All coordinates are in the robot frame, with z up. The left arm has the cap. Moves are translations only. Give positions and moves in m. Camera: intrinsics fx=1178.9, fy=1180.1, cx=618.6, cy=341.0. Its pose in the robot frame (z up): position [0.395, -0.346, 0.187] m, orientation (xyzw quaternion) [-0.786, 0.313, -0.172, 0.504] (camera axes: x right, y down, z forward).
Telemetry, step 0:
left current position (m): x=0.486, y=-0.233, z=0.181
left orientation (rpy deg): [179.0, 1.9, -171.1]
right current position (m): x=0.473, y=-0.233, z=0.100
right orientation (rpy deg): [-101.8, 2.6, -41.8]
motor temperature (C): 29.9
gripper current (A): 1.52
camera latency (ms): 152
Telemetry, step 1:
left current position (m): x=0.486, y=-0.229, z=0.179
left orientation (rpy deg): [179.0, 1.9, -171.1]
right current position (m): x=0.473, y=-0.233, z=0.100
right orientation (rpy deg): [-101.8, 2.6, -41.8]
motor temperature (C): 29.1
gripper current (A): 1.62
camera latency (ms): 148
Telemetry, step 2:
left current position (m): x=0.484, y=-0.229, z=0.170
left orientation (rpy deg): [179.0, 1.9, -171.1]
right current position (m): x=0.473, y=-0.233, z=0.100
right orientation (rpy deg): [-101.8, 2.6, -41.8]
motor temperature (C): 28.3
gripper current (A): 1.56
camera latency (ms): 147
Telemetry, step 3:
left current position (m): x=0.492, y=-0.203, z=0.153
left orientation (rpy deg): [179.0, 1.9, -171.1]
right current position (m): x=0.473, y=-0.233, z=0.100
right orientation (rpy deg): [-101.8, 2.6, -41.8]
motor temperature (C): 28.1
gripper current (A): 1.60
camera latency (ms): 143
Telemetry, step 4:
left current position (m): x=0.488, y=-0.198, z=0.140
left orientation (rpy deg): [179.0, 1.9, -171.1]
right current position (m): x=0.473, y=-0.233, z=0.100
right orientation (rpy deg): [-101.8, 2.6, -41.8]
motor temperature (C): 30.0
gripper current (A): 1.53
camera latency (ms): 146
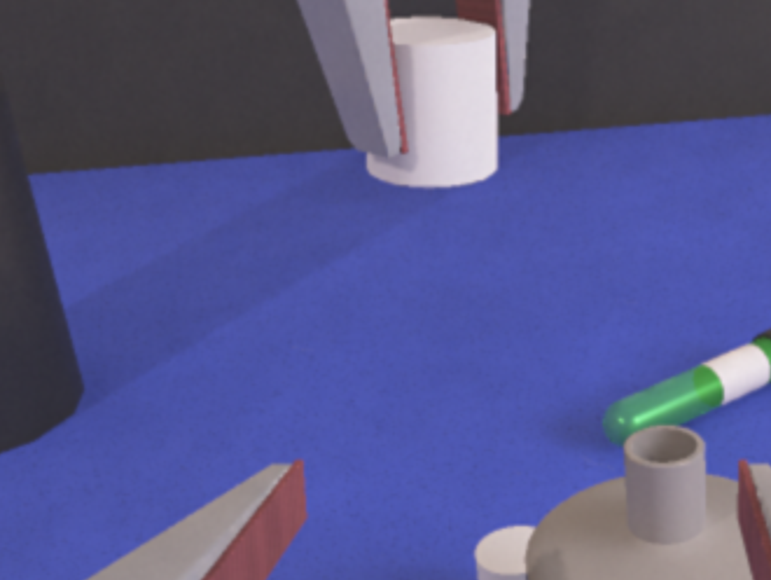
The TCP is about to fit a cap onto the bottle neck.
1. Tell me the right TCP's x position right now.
0.473 m
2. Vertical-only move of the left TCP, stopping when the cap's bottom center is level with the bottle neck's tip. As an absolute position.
x=0.488, y=-0.198, z=0.084
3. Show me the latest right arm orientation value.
[-101.8, 2.6, -41.8]
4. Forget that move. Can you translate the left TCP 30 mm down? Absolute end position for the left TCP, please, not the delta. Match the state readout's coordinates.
x=0.488, y=-0.198, z=0.110
